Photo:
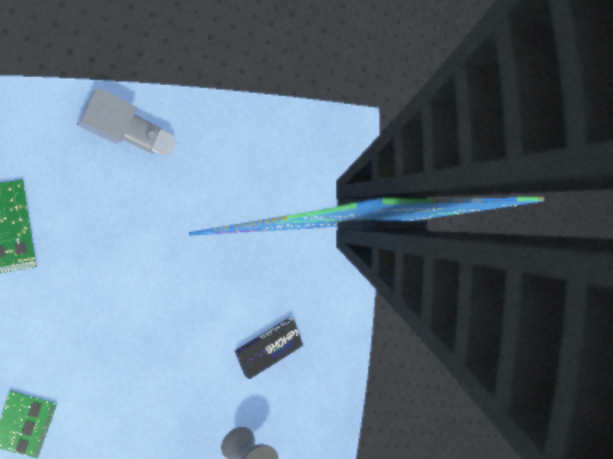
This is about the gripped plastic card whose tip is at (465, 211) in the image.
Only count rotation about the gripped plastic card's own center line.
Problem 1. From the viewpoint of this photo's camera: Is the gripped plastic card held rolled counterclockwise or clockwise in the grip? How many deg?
7.0° counterclockwise
